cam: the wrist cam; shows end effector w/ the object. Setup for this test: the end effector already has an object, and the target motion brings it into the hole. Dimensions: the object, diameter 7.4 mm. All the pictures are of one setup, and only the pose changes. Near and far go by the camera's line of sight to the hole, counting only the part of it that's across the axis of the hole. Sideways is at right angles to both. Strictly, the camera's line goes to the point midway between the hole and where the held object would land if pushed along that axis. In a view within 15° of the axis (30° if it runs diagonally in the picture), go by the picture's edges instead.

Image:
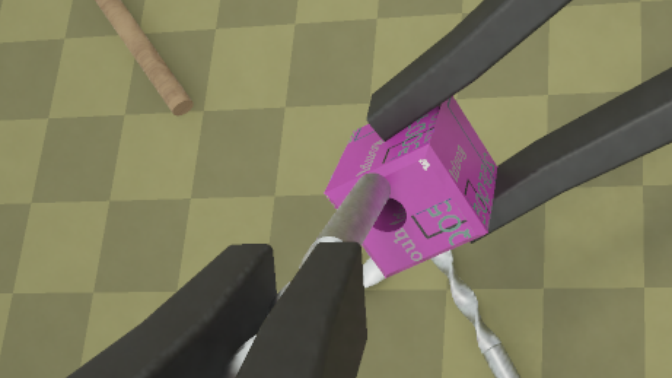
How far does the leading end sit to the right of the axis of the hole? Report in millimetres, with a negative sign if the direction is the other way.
-4.3

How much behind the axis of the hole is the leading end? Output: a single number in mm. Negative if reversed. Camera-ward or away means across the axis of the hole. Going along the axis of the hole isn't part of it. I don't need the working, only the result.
-5.9

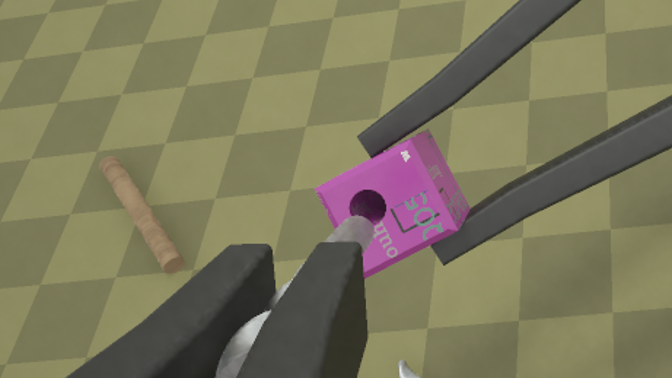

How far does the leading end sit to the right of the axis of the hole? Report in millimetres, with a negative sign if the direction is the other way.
3.5

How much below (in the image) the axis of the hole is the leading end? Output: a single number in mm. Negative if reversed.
0.6

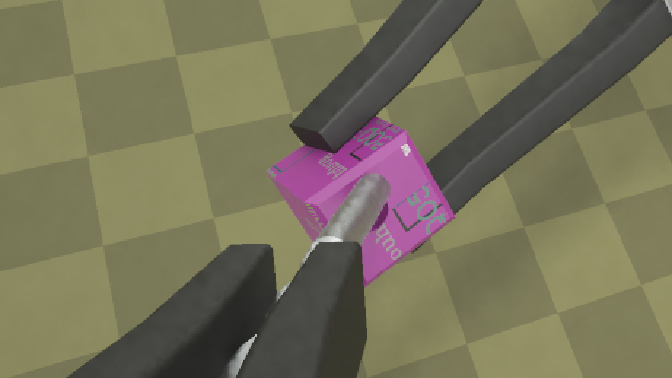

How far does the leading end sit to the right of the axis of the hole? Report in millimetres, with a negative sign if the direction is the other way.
-0.2

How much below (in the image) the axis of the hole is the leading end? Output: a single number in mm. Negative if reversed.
-6.4

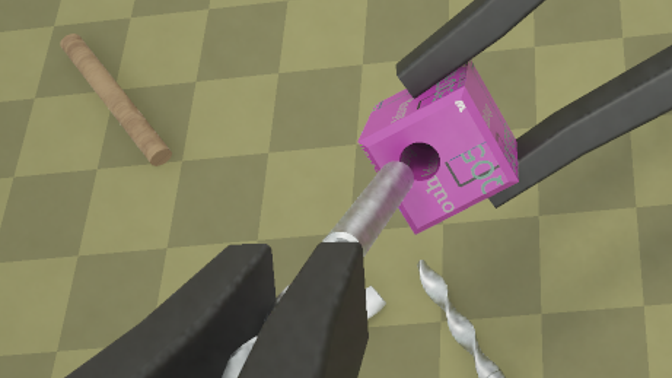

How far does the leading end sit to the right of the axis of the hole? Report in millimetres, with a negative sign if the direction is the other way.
-3.7

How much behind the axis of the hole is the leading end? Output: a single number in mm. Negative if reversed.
2.1

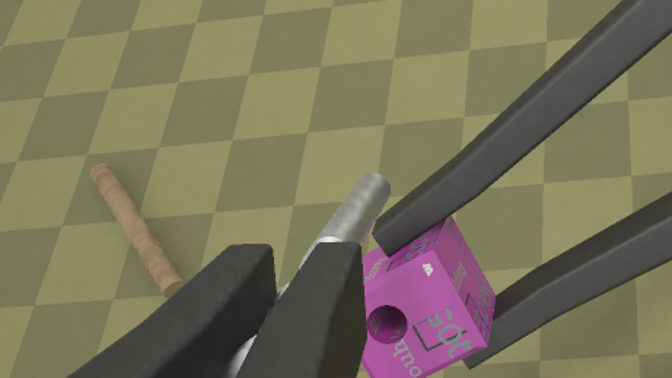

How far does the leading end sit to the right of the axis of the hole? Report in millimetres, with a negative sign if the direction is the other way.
-17.2

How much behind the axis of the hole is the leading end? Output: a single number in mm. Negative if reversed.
-25.7
